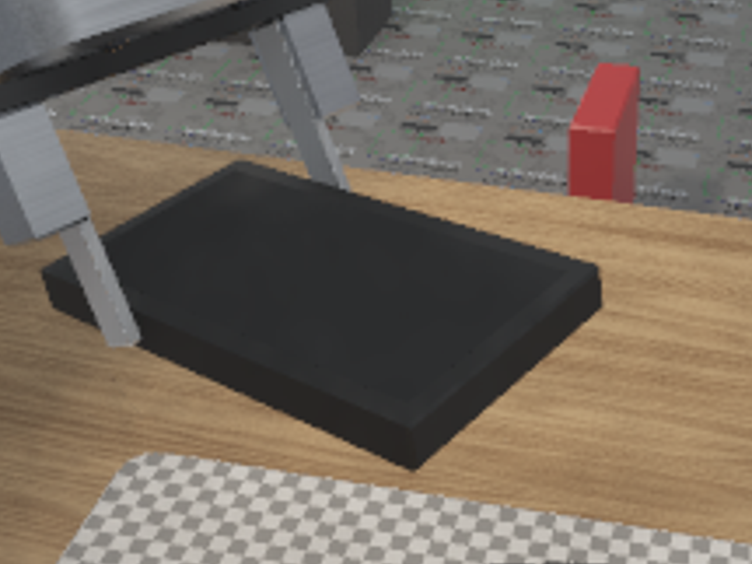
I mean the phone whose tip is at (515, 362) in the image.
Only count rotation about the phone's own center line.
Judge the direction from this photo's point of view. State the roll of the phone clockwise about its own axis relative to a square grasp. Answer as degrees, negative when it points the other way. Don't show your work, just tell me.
-4

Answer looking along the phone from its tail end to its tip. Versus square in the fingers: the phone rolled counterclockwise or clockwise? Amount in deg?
clockwise, 4°

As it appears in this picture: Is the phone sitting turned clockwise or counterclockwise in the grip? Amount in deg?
counterclockwise, 4°

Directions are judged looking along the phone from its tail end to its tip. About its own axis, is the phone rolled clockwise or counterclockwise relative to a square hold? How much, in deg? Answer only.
clockwise, 4°
